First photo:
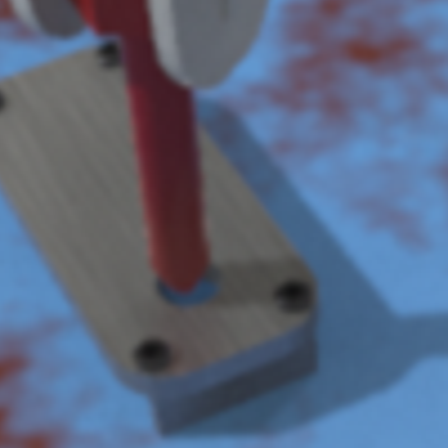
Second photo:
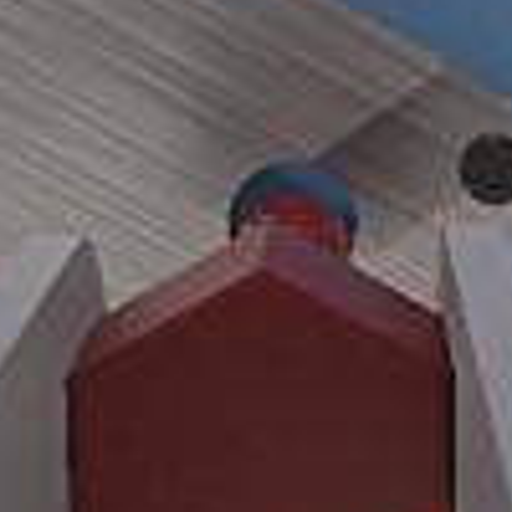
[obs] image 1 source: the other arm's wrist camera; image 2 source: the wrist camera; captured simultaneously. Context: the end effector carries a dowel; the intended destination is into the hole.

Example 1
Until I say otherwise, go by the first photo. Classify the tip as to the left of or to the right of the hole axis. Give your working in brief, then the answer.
Tip at [183, 286], hole at [188, 281]
Gap along the axis ≈ 0.2 mm
Pushed straight in, it lands at [183, 287]
Its miss has a component of 5.4 px to the left
Scale that way ≈ 6.38 px/mm
Offset = 5.4 / 6.38 = 0.8 mm
So: left
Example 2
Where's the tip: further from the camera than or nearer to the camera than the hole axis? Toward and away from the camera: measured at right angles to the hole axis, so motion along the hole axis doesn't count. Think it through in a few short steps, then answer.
Tip at [183, 286], hole at [188, 281]
Gap along the axis ≈ 0.2 mm
Pushed straight in, it lands at [183, 287]
Its miss has a component of 5.0 px nearer to the camera
Scale that way ≈ 4.53 px/mm
Offset = 5.0 / 4.53 = 1.1 mm
So: nearer
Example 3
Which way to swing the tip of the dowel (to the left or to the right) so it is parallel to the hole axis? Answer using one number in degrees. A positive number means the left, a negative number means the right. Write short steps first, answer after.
Tip at [183, 286]
30 mm back along its center line: [165, 129]
If it were straight, that would be at [162, 131]
The difference has a component of 2.5 px to the right
At about 7.09 px/mm, that's 2.5 / 7.09 = 0.4 mm
Its tail end leans asin(0.4 / 30) = 1° that way, so its tip points to the left
So: -1
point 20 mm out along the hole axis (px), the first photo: [175, 182]
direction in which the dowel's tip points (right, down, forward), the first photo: [0.07, 0.57, 0.82]
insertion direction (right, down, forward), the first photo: [0.08, 0.55, 0.83]
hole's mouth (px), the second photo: [292, 224]
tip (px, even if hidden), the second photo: [293, 242]
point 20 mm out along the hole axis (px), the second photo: [286, 279]
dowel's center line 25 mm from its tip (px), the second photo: [285, 309]
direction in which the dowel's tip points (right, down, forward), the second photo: [-0.08, -0.18, 0.98]
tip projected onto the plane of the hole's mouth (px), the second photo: [293, 241]
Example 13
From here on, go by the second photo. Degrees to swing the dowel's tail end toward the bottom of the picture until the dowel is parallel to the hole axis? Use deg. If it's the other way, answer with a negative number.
+1
